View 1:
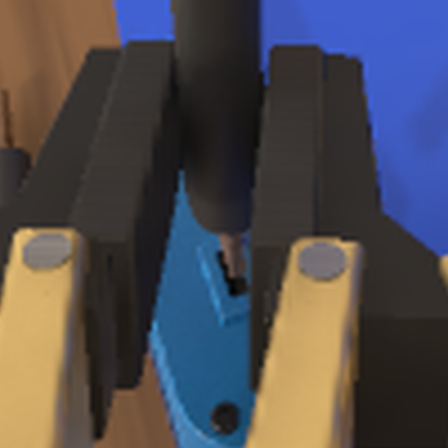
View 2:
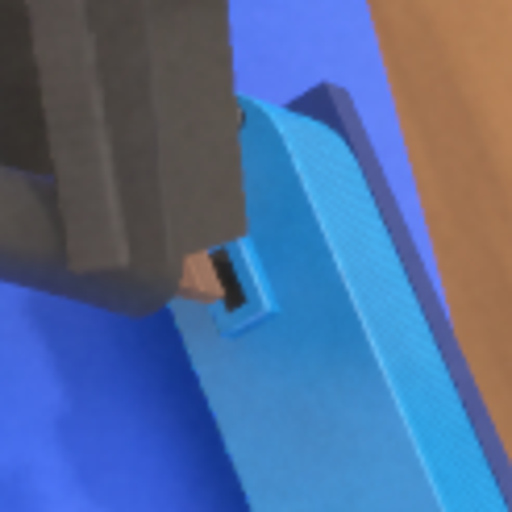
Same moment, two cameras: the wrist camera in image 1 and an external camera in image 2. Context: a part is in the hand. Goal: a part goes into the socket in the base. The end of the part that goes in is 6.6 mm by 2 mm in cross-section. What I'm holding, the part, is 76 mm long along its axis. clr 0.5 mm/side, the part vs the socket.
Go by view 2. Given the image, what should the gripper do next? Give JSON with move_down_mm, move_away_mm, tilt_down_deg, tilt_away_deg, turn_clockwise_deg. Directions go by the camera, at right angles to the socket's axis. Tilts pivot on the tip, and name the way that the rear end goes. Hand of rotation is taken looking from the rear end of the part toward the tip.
{"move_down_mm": 0.0, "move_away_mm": -0.1, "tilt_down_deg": 0, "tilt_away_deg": 0, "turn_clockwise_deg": 0}
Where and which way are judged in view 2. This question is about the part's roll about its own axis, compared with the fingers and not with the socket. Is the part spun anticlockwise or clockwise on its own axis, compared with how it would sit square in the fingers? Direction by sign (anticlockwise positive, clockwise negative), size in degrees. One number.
+23
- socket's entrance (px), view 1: (232, 272)
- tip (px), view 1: (231, 256)
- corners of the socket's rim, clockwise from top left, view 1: (214, 252), (233, 246), (250, 292), (230, 299)
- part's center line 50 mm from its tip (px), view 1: (216, 17)
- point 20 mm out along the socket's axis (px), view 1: (227, 191)
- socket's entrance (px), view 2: (226, 279)
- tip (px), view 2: (208, 275)
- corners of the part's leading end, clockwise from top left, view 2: (190, 254), (204, 246), (225, 297), (211, 305)
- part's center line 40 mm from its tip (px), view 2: (18, 227)
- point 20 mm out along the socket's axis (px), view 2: (138, 257)
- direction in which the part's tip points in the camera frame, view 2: [0.60, 0.05, 0.80]
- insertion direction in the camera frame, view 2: [0.60, 0.05, 0.80]
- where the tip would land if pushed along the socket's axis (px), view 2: (225, 279)
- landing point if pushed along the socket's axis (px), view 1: (232, 272)
